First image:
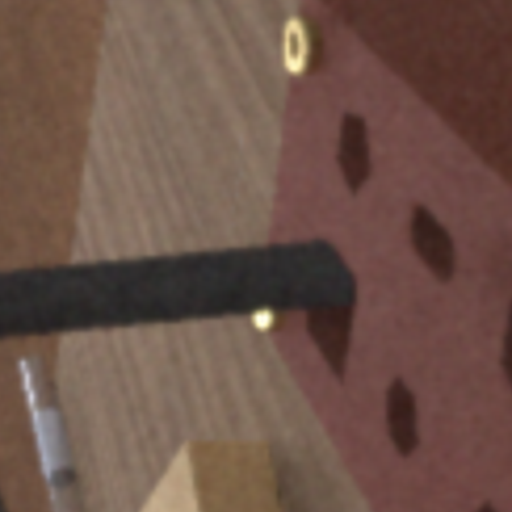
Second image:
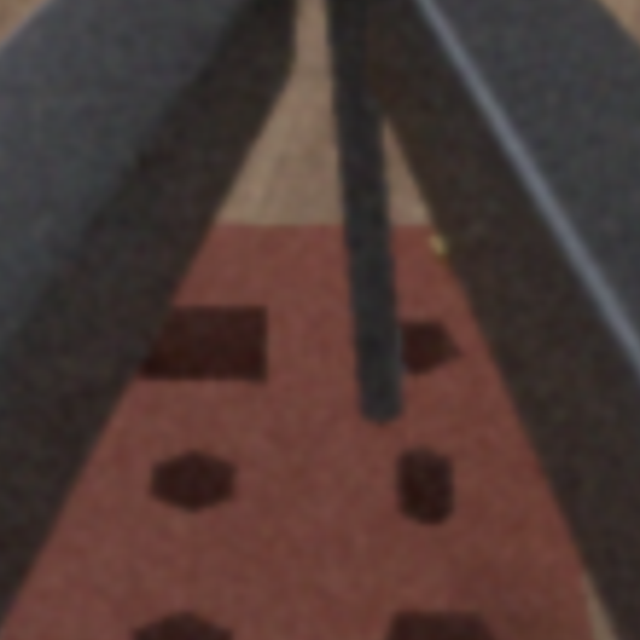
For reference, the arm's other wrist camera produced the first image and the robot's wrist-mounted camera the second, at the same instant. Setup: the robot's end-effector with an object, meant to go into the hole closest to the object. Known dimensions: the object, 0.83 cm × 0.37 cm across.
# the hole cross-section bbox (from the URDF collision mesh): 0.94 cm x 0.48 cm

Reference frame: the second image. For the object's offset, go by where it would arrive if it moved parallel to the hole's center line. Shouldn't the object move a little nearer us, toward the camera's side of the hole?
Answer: Yes
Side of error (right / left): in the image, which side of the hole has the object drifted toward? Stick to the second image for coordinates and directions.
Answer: Left
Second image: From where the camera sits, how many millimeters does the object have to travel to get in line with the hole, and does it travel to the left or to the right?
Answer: 4 mm, to the right
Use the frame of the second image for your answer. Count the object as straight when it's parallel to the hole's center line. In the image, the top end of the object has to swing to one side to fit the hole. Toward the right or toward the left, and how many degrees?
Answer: Toward the right, 6°
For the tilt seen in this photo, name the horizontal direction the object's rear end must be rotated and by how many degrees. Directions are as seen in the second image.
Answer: Right, 6°
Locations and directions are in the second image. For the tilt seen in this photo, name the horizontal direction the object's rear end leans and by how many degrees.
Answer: Left, 6°
